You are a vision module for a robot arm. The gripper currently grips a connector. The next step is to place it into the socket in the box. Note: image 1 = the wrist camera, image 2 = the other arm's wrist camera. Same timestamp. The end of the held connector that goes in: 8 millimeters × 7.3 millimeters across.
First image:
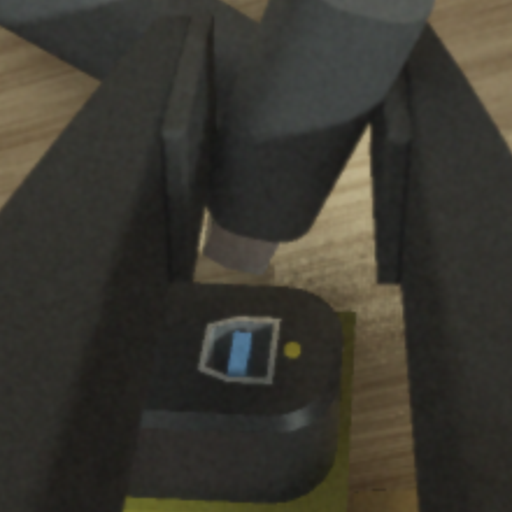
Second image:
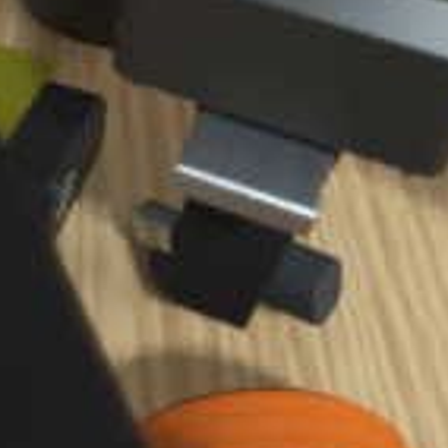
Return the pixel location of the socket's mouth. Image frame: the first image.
[239, 348]
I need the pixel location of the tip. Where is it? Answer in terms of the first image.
[235, 239]
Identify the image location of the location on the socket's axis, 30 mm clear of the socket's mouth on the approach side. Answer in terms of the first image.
[232, 167]
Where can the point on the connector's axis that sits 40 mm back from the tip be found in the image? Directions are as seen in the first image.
[342, 12]
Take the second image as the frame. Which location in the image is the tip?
[141, 216]
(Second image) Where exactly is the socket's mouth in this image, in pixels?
[66, 193]
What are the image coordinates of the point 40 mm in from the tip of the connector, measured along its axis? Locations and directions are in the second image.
[296, 280]
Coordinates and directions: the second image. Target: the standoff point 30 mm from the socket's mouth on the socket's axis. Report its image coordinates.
[187, 230]
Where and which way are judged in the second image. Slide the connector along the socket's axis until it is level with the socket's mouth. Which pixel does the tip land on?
[66, 193]
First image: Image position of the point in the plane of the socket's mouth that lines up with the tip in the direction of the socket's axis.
[239, 347]
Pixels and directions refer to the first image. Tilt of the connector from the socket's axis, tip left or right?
Left
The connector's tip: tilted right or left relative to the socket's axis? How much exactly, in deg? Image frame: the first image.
Left, 15 deg
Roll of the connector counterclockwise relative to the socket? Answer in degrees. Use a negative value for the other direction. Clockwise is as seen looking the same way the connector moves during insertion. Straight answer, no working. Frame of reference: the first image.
3
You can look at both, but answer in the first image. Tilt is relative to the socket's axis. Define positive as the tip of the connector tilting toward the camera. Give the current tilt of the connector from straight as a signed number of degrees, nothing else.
-15
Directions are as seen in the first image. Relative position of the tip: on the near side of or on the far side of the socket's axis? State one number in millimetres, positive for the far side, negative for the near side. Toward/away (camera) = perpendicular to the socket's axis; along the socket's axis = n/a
0.1
